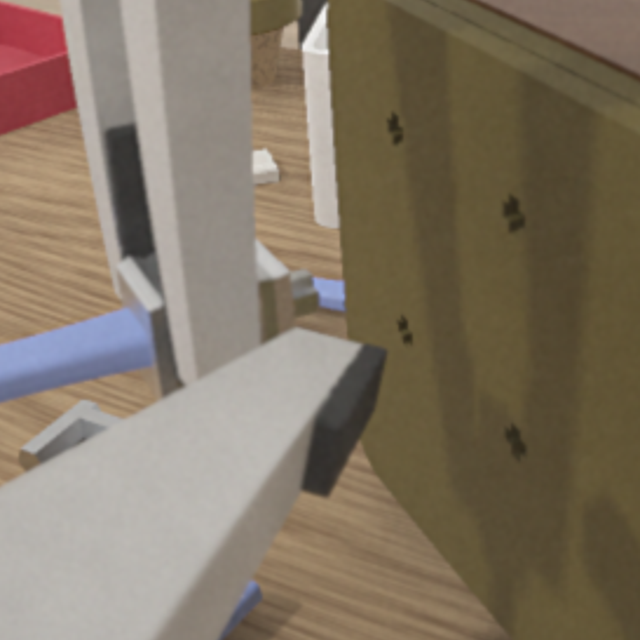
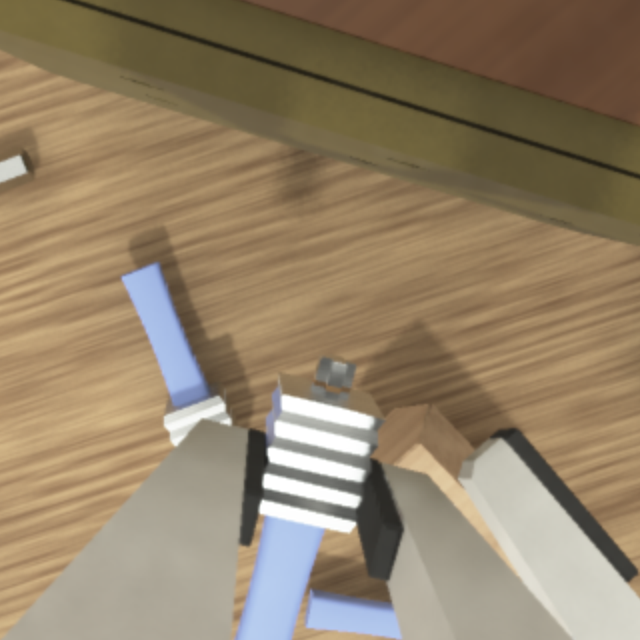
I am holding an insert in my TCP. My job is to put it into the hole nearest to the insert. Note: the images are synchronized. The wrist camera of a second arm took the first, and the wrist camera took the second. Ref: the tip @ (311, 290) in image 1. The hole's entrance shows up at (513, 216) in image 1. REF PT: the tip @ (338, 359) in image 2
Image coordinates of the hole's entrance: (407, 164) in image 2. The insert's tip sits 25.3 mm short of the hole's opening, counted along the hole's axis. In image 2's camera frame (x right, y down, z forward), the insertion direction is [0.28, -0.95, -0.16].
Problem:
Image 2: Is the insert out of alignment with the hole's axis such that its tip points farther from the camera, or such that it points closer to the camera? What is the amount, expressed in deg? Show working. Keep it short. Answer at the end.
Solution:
If it were straight, the insert would be seen about 101° from end-on
It's seen about 101° from end-on
Its tail end leans 101 - 101 = 0°
Final answer: 0 deg
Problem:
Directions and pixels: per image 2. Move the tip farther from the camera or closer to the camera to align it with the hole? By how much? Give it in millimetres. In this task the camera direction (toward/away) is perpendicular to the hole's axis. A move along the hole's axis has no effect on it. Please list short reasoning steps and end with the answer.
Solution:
Image 2: tip at (338, 359), hole at (407, 164)
Image 1: tip at (311, 290), hole at (513, 216)
Let g be the gap along the axis, d the offset away from image 2's camera, and s the offset to the right in image 2
s ≈ -0.7 mm
In image 2 it looks 25.4 mm out along the axis: 1.0 g + 0.05 d = 25.4
In image 1 it looks 2.4 mm across the axis (down is positive): 0.96 d + 0.28 s = 2.4
Solving: g = 25.3 mm, d = 2.7 mm
Final answer: 2.7 mm closer
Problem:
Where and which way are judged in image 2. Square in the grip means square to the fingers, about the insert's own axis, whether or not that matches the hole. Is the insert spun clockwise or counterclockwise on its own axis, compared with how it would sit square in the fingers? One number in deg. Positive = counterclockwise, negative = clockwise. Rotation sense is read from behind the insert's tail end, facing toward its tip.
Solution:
-3
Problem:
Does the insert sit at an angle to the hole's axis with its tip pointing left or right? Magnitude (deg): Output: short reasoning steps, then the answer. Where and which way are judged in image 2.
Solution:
Tip at (338, 359)
30 mm back along its center line: (279, 576)
If it were straight, that would be at (269, 572)
The difference has a component of 11.0 px right
At about 7.7 px/mm, that's 11.0 / 7.7 = 1.4 mm
Its tail end leans asin(1.4 / 30) = 3° that way, so its tip points left
Final answer: 3 deg left
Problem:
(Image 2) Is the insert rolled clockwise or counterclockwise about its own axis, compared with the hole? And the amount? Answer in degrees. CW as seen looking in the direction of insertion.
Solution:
1 deg counterclockwise
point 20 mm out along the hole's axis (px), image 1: (355, 256)
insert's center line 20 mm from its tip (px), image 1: (136, 337)
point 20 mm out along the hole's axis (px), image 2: (355, 324)
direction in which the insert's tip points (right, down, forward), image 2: [0.24, -0.96, -0.15]
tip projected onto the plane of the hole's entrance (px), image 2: (401, 163)
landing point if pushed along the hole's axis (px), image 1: (513, 238)
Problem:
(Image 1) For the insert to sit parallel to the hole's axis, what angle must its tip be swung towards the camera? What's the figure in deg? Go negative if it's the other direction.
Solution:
3
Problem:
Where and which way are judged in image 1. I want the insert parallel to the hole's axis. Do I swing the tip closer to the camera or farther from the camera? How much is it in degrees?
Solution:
3 deg closer
